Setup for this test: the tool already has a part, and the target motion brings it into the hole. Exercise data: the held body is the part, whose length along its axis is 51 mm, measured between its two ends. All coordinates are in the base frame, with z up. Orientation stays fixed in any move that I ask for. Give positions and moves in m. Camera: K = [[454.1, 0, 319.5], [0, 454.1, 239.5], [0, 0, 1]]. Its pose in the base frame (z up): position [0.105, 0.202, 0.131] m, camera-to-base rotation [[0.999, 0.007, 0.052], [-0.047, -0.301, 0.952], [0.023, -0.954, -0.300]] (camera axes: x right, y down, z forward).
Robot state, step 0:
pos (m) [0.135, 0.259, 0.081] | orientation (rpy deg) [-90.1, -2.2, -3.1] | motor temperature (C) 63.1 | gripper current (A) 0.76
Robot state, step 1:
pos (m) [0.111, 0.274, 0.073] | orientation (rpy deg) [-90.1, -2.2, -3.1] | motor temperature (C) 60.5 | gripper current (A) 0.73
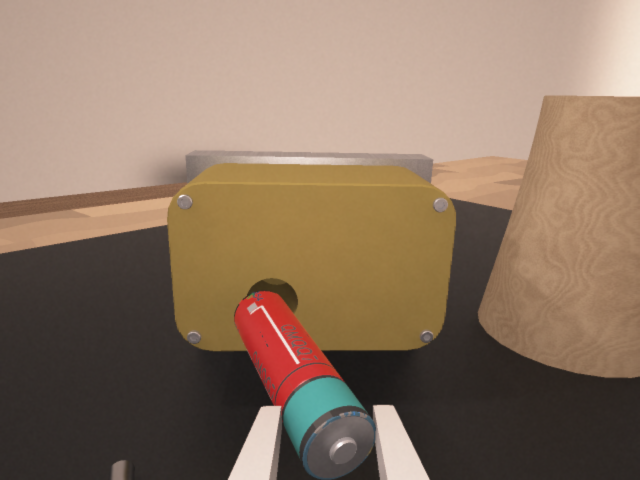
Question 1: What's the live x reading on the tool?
0.111

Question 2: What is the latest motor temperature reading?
60.5 C

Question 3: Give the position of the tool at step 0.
[0.135, 0.259, 0.081]
